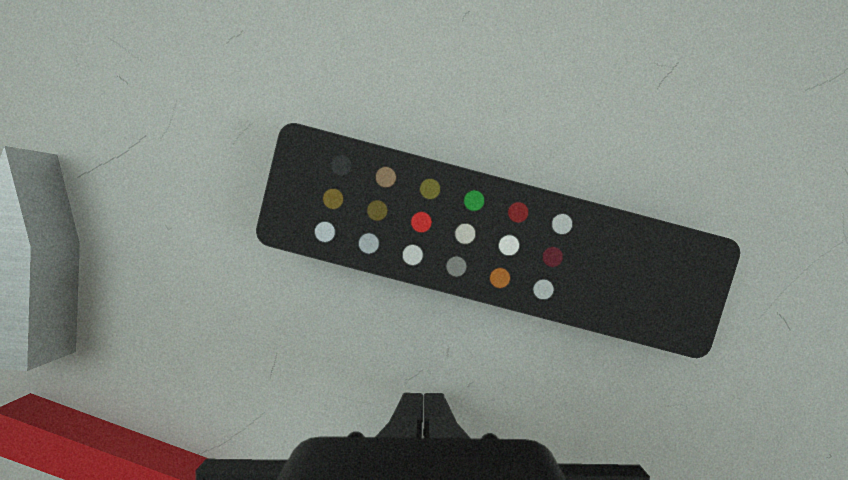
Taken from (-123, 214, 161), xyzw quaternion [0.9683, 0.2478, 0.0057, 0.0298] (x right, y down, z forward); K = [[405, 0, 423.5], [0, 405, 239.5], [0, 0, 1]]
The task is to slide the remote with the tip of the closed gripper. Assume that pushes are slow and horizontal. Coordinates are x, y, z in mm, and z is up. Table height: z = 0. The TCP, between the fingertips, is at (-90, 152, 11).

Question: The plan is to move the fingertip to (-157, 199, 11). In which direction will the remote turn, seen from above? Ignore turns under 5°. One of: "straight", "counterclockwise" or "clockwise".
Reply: clockwise

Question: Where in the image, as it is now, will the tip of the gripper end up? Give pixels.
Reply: (325, 205)

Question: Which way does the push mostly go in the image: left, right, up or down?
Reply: up

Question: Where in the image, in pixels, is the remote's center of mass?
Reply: (493, 240)

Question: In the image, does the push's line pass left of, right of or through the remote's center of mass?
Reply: Left of it
